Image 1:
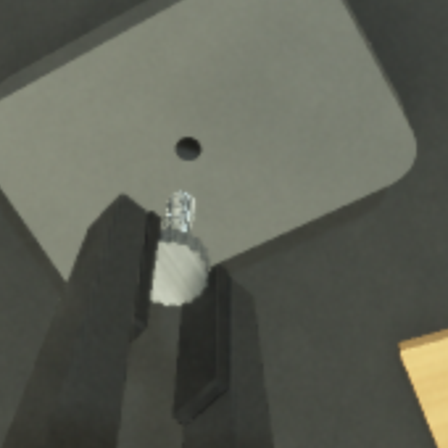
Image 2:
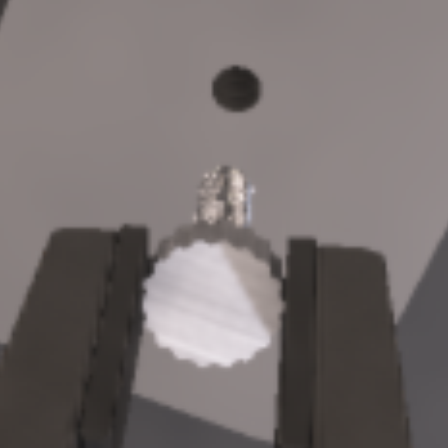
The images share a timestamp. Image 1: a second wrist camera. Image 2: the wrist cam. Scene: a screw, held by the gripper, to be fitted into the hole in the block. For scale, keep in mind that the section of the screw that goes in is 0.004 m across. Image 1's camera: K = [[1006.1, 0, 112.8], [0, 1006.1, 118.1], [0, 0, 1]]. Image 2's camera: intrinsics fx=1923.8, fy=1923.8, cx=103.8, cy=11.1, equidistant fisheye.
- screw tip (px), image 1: (181, 202)
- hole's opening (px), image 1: (188, 149)
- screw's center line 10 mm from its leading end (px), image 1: (175, 239)
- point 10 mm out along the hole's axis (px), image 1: (184, 176)
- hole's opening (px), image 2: (236, 89)
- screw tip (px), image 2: (226, 189)
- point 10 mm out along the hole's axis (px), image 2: (230, 140)
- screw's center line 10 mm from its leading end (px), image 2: (219, 248)
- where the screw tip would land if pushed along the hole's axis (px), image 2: (237, 90)
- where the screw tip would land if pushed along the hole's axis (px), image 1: (188, 148)
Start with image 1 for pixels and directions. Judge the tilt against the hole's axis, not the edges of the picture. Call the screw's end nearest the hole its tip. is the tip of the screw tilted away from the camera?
no
